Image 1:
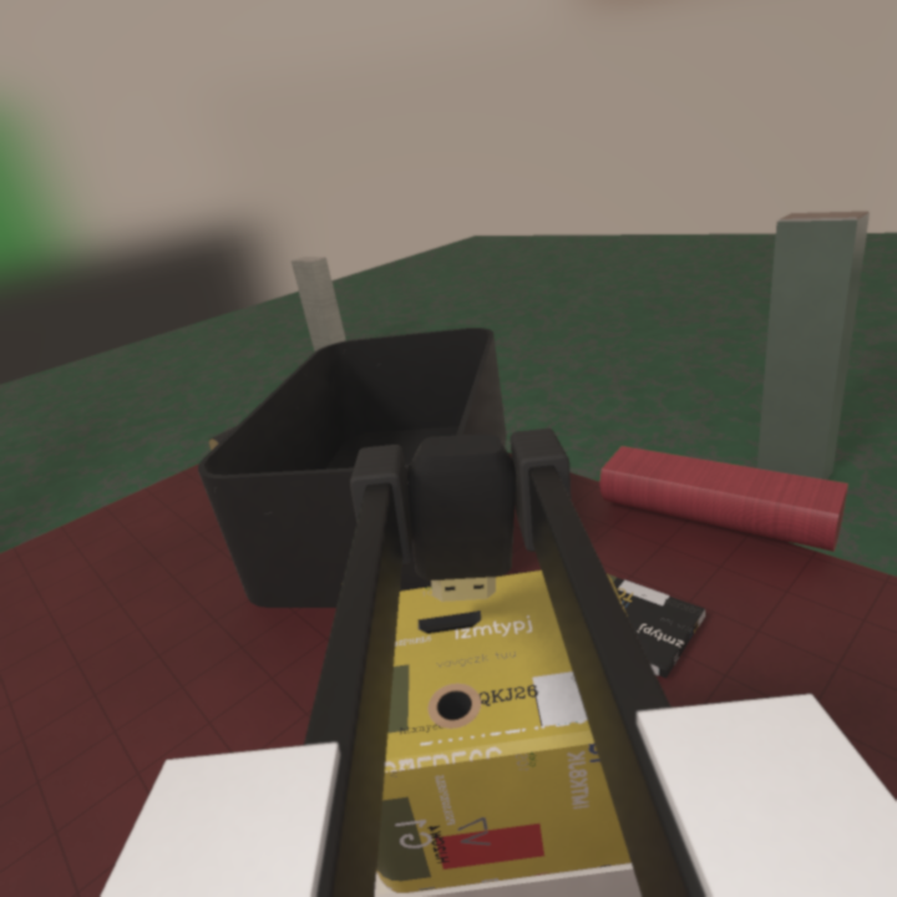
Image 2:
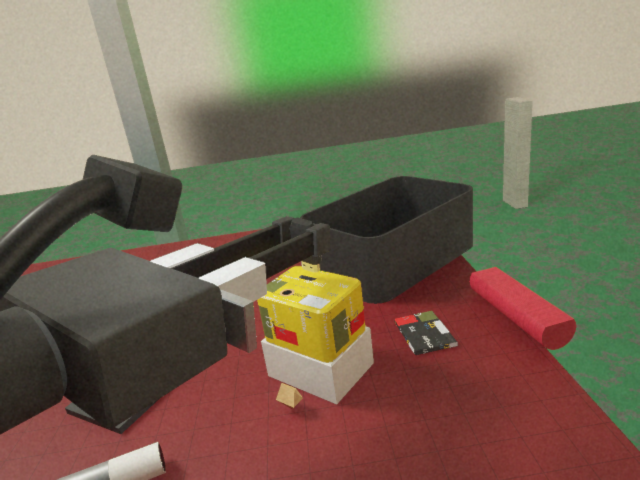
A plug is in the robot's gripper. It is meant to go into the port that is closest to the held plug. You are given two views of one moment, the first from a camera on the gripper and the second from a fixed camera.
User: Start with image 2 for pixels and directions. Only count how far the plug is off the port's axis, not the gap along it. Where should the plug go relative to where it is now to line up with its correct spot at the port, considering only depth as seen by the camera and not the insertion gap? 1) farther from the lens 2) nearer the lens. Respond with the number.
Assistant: 1

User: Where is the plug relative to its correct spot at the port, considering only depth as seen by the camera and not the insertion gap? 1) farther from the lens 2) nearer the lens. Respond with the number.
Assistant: 2

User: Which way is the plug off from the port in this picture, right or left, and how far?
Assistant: Right, 3 mm

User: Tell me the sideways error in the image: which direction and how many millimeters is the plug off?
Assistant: Right, 3 mm

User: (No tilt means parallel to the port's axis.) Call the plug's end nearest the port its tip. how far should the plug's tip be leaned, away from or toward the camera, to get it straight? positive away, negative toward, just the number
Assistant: -12°

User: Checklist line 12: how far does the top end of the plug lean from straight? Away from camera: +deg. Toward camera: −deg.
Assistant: -12°
